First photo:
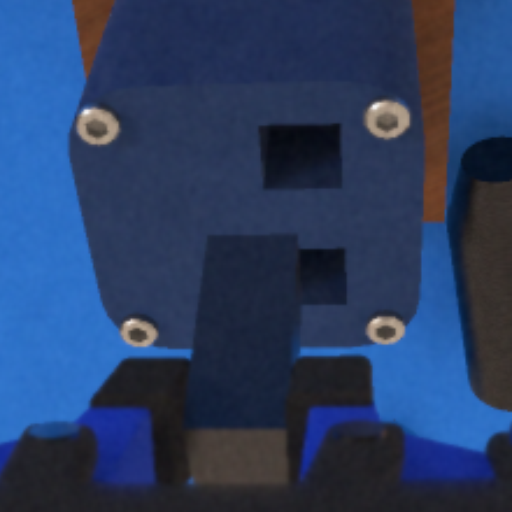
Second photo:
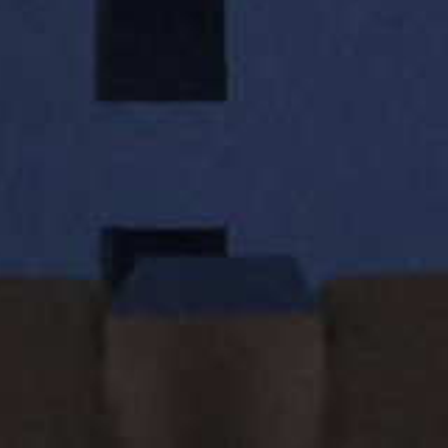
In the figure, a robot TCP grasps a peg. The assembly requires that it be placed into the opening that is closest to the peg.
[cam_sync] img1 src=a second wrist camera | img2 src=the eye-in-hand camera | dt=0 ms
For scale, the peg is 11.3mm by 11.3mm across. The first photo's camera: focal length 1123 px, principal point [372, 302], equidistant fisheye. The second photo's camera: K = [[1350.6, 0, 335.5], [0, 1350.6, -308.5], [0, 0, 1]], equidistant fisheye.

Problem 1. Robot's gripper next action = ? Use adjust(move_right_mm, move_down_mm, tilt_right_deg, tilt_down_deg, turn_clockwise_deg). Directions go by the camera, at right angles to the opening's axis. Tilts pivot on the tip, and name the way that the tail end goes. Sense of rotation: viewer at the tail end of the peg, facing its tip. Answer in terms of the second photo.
adjust(-5.0, 0.0, 0, 0, 0)
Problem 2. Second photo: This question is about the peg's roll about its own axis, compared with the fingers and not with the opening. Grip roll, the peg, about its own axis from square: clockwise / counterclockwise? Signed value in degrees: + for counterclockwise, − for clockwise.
0
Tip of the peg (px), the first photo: [255, 268]
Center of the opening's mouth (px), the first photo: [301, 157]
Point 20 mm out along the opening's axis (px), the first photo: [296, 249]
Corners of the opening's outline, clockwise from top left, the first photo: [258, 125], [340, 123], [342, 188], [263, 189]
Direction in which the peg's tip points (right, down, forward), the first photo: [-0.02, -0.70, 0.72]
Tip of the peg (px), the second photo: [218, 329]
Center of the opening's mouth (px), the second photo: [164, 289]
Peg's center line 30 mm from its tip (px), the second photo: [216, 414]
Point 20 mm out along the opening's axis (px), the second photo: [152, 320]
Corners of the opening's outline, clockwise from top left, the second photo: [99, 227], [226, 227], [229, 350], [102, 349]
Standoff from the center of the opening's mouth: 23.7 mm
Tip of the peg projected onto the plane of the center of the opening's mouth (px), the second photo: [219, 290]
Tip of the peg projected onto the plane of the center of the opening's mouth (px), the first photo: [266, 157]
